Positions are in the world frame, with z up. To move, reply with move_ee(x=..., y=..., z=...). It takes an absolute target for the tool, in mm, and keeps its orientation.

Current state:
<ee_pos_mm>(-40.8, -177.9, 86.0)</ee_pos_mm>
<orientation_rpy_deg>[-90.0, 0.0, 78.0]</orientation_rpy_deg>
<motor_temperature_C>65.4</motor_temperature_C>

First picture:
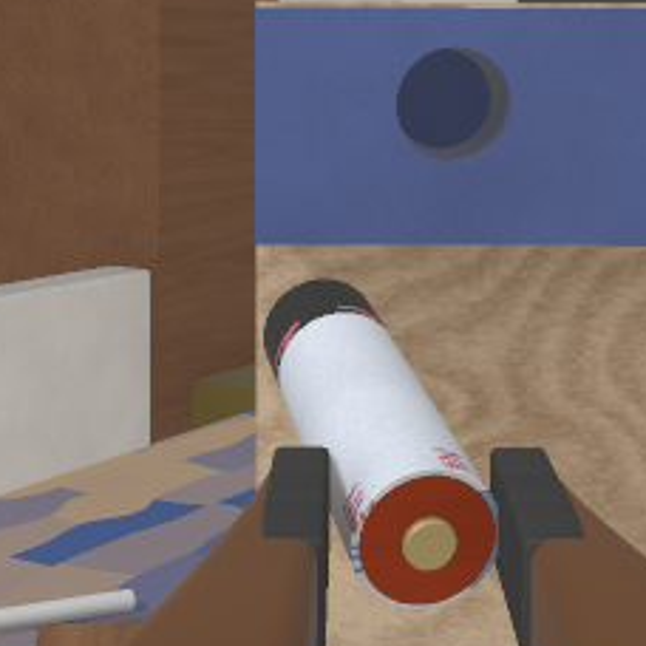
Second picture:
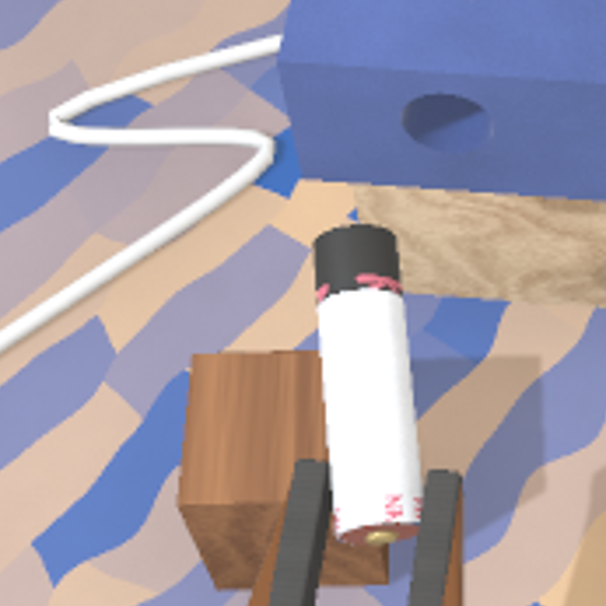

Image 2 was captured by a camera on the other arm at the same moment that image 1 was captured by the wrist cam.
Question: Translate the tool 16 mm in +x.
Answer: move_ee(x=-24.8, y=-177.9, z=86.0)
